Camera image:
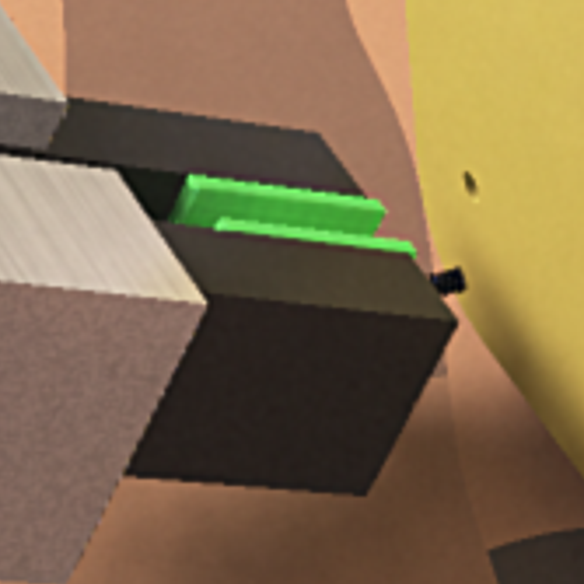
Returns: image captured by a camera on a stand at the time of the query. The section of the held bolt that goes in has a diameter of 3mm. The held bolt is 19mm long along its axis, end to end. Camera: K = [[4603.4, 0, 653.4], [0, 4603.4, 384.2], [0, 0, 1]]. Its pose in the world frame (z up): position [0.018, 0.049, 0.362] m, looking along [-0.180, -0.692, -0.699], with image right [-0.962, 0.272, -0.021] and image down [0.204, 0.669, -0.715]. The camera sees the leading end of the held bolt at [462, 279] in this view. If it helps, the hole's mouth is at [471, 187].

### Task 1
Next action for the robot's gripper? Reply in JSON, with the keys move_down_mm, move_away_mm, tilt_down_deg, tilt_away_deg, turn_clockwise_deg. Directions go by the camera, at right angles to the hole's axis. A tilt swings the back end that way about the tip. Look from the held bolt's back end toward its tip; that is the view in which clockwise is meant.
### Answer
{"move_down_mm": -8.9, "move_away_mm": -0.2, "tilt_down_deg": 6, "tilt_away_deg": -6, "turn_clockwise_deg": 0}
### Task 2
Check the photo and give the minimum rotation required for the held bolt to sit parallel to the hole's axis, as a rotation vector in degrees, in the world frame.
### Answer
[0, 1, 8]
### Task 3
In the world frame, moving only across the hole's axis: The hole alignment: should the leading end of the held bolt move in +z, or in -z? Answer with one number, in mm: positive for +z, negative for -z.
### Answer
6.4
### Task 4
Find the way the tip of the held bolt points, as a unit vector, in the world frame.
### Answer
[-1.00, -0.07, -0.01]
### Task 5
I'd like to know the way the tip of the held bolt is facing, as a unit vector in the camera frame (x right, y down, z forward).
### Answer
[0.94, -0.25, 0.24]
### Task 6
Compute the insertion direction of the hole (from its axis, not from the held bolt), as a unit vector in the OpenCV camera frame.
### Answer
[0.88, -0.34, 0.33]
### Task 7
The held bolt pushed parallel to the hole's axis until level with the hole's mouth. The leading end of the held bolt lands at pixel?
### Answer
[500, 264]
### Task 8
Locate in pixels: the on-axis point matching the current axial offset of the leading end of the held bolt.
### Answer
[433, 201]
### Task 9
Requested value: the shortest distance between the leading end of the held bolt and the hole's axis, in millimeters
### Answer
8.9 mm
